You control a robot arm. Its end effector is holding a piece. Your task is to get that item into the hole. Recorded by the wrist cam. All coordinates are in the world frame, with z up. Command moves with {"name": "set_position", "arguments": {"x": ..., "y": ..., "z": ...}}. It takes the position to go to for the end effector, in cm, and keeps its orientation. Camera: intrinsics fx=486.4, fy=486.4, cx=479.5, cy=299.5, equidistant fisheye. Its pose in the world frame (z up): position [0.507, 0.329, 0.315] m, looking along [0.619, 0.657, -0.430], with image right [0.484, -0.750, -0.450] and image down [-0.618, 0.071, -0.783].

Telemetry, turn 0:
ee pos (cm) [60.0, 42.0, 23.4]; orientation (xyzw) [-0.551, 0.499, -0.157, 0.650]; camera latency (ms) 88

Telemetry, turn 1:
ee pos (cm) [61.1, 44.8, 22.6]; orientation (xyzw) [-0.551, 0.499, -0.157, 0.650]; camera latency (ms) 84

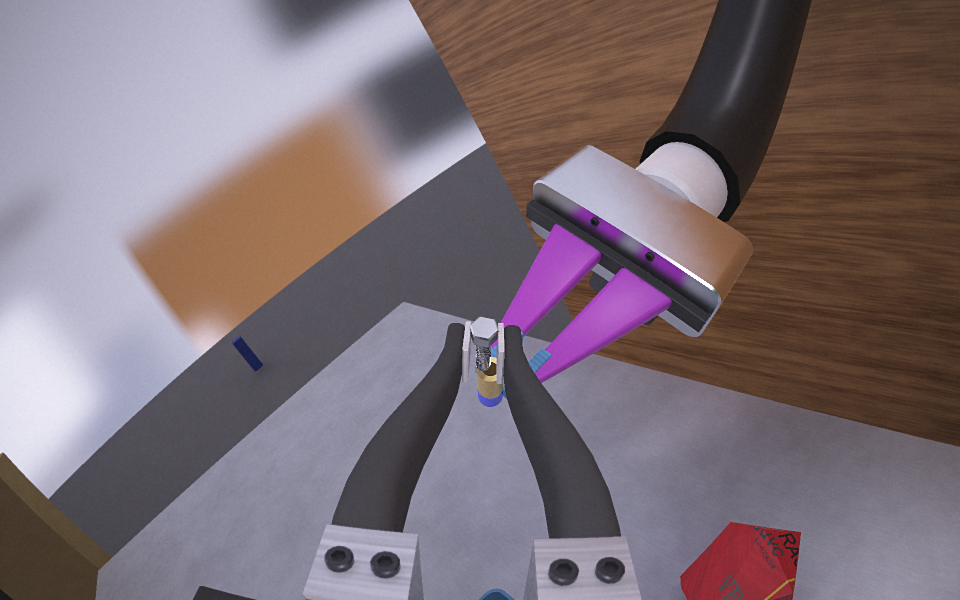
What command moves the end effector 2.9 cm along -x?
{"name": "set_position", "arguments": {"x": 58.2, "y": 44.8, "z": 22.6}}
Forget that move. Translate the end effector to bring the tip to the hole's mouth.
{"name": "set_position", "arguments": {"x": 61.3, "y": 44.7, "z": 22.2}}
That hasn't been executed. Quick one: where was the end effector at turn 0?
[60.0, 42.0, 23.4]
